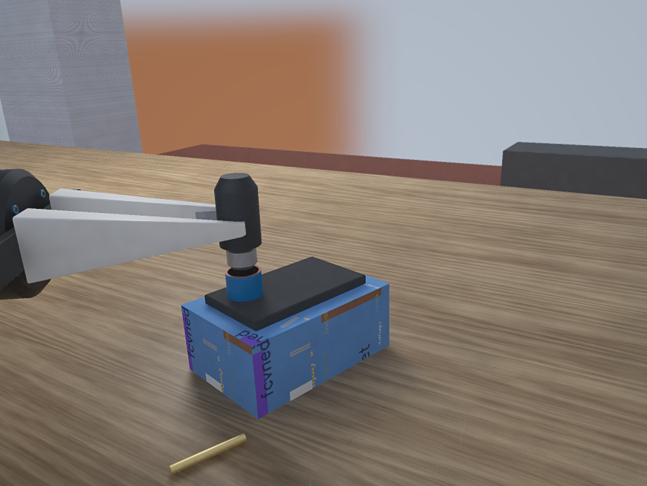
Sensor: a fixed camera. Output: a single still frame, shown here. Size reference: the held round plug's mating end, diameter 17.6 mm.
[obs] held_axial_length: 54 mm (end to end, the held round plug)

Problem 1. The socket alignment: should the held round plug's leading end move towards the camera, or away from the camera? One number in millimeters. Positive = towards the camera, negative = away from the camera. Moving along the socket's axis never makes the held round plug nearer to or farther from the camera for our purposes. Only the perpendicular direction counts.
0

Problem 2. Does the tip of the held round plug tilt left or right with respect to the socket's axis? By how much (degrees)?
0 degrees

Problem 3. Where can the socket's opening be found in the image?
(243, 270)

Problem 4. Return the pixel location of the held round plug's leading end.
(242, 266)

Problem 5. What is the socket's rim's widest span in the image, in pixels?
31 px

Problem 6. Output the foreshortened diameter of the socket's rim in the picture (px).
11 px

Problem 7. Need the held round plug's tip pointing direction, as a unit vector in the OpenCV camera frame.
[0.03, 0.94, 0.33]

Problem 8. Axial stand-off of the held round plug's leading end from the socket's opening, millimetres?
3 mm

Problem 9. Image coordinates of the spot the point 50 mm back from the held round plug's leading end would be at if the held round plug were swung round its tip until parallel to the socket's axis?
(234, 183)

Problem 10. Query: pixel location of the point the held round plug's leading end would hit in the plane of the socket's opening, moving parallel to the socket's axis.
(243, 270)
